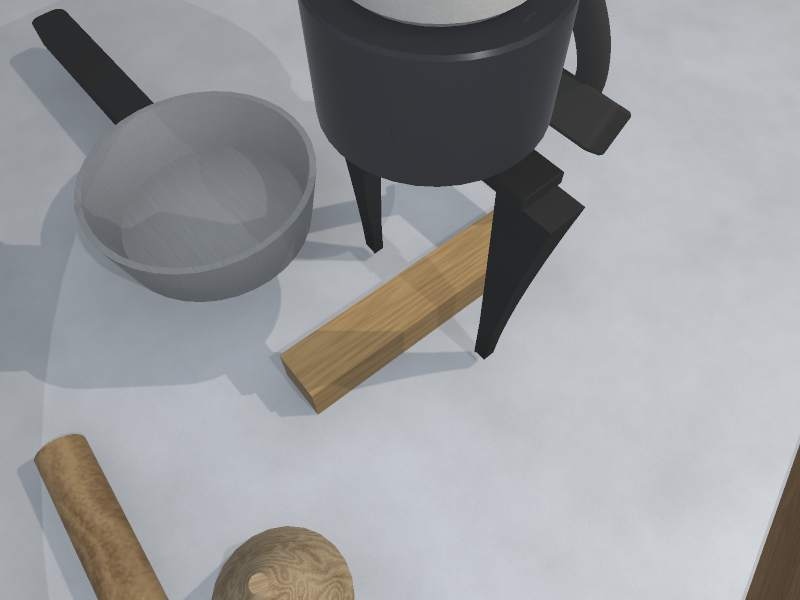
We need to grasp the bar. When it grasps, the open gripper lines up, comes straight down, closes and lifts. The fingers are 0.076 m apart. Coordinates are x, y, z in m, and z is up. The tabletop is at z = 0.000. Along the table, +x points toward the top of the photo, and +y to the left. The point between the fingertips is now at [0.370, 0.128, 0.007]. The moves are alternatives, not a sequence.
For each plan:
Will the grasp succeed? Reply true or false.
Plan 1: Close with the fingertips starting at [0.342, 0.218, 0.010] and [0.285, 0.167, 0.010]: false
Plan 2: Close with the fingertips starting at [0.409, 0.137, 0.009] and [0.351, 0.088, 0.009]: true
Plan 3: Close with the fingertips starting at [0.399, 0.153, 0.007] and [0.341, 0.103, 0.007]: true
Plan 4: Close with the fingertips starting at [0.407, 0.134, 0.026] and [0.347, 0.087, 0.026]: false
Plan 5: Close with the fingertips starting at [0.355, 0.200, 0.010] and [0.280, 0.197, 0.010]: false
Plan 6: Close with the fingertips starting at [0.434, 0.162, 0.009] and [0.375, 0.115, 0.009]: false
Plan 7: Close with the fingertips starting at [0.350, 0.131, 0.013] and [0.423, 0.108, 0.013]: false
